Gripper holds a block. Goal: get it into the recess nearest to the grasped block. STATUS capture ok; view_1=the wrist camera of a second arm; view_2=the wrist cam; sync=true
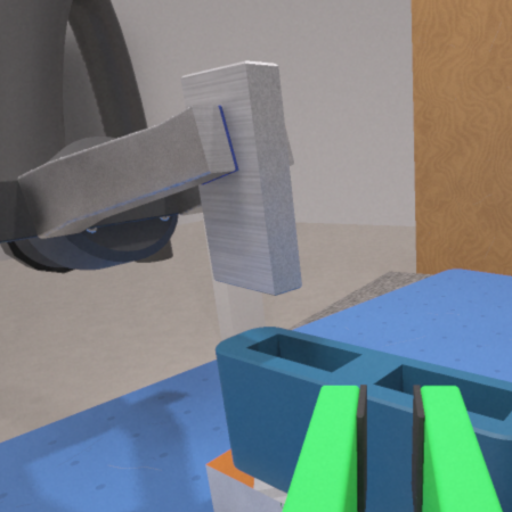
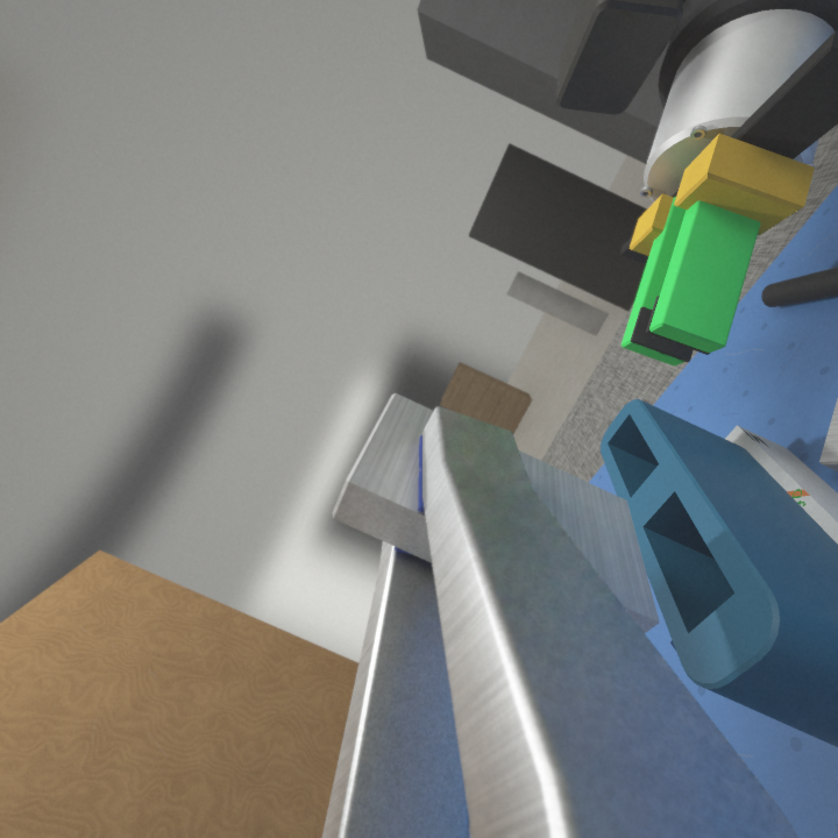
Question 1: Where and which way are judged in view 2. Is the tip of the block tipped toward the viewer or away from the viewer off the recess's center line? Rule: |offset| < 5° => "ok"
ok
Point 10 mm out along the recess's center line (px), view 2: x=649, y=539
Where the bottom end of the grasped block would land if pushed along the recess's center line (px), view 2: x=710, y=604
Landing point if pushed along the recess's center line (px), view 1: x=263, y=342
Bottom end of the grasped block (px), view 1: x=256, y=284
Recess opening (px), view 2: x=680, y=554
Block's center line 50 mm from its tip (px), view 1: x=236, y=139
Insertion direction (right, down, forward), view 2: [0.91, 0.41, 0.03]
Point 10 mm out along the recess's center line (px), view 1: x=299, y=325

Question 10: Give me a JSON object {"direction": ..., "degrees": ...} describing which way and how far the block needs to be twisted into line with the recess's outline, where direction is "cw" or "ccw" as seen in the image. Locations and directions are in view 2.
{"direction": "ccw", "degrees": 6}

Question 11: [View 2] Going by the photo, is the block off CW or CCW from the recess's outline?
It's off 6° CW.
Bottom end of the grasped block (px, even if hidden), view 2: x=628, y=567
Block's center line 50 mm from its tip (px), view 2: x=443, y=483
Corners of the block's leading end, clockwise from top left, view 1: x=217, y=281, x=240, y=274, x=299, y=288, x=275, y=295

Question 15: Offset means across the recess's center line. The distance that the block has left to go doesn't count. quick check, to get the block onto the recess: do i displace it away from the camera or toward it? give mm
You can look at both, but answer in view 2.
away from the camera, 16.5 mm
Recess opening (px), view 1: x=302, y=351

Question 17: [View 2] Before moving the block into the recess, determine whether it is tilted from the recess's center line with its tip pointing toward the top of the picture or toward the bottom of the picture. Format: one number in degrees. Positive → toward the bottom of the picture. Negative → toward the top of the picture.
0
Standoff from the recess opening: 22.7 mm
